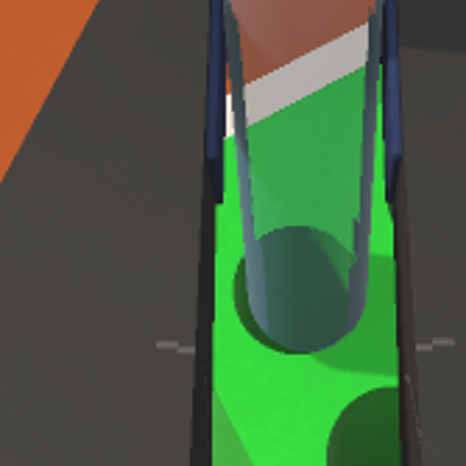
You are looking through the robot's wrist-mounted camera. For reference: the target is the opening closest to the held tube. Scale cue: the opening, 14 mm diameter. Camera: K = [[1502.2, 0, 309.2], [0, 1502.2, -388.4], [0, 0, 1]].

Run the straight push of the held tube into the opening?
No. Tilt the held tube's rear end 3° away from the camera, pivoting on its tip. Shift the held tube 1.1 mm left and 2.0 mm away from the camera. Then slide it straight in.
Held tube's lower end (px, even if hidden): [307, 292]
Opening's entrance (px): [297, 288]
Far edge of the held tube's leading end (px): [307, 238]
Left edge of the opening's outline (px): [232, 288]
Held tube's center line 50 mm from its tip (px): [303, 51]
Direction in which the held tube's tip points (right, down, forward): [0.01, 0.71, 0.70]
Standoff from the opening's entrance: 3.5 mm
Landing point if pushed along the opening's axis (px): [307, 306]
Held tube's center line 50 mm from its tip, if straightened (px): [306, 25]
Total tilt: 3°
